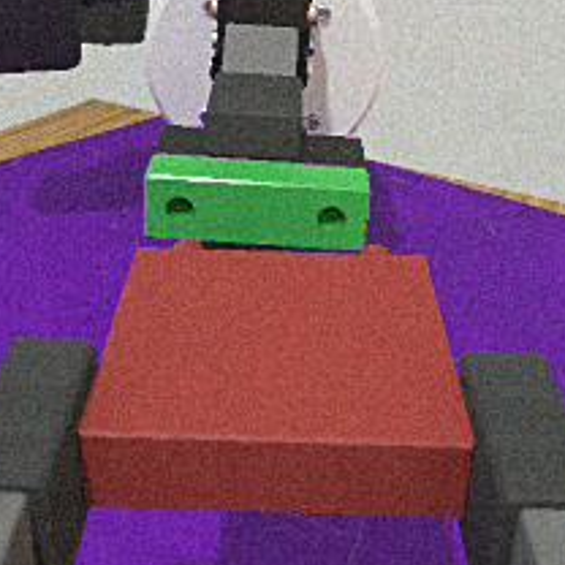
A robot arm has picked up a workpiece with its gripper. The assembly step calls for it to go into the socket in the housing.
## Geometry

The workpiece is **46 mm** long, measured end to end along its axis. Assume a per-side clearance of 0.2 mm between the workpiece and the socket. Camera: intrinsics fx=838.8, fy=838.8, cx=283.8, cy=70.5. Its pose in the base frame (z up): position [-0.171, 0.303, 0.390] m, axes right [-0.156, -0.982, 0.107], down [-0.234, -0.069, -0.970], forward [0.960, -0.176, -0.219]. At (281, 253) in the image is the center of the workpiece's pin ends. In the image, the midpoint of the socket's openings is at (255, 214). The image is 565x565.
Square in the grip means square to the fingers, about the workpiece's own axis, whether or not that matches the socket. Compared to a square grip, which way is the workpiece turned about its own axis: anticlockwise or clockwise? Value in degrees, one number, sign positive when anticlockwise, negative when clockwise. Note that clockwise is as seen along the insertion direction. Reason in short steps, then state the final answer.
Across its leading end, its midline runs from (172, 250) to (389, 257)
Square in the fingers, that would run from (172, 250) to (389, 257)
So it's rolled about 0°
=> 0
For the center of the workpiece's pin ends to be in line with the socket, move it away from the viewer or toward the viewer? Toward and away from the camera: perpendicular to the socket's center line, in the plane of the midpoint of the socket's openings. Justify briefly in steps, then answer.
Leading end at (281, 253), socket at (255, 214)
Gap along the axis ≈ 27.6 mm
Pushed straight in, it lands at (284, 172)
Its miss has a component of 43.6 px toward the viewer
Scale that way ≈ 4.48 px/mm
Offset = 43.6 / 4.48 = 9.7 mm
=> Away
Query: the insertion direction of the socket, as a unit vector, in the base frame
[0.98, -0.16, 0.15]
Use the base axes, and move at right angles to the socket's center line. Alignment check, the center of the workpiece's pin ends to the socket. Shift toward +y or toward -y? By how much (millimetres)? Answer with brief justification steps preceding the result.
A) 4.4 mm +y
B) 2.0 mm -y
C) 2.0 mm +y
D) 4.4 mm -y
Move to the right ≈ -5.0 mm, along [-0.16, -0.99, 0.04]
Move away from the viewer ≈ 9.7 mm, along [0.15, -0.06, -0.99]
y: -5.0 × -0.99 + 9.7 × -0.06 = 4.4 mm
=> A
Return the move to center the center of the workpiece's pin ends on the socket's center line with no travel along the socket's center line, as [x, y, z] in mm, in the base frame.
[2.2, 4.3, -9.8]
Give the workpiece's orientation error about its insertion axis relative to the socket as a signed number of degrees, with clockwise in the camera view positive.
-2°
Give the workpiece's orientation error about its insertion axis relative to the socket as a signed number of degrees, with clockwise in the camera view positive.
-2°
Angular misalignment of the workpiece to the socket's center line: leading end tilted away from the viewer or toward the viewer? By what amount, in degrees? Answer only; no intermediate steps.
2 degrees away
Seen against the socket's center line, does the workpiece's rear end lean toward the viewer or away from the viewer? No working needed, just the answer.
Toward
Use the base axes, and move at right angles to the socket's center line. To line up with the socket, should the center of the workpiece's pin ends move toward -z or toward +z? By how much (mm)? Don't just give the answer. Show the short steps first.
Move to the right ≈ -5.0 mm, along [-0.16, -0.99, 0.04]
Move away from the viewer ≈ 9.7 mm, along [0.15, -0.06, -0.99]
z: -5.0 × 0.04 + 9.7 × -0.99 = -9.8 mm
=> 9.8 mm -z
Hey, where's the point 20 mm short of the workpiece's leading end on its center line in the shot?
(278, 331)
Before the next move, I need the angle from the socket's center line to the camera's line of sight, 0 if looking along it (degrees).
31
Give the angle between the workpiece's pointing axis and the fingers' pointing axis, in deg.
0
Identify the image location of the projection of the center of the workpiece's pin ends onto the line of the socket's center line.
(247, 301)
